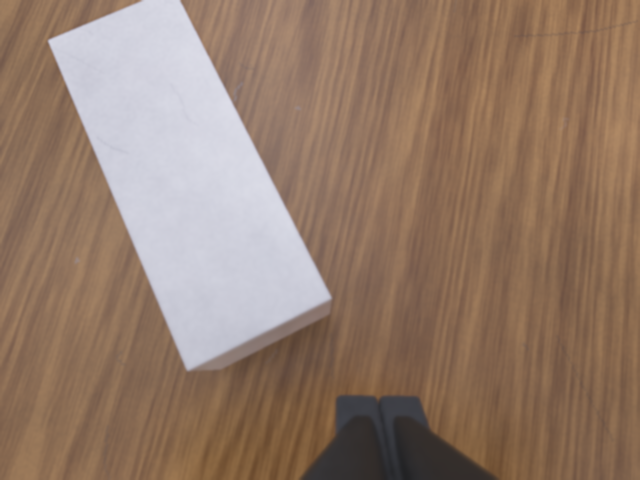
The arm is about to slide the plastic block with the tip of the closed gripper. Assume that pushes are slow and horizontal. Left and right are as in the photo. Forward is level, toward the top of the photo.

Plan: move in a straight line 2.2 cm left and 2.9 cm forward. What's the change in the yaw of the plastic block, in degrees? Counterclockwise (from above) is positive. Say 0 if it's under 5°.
0
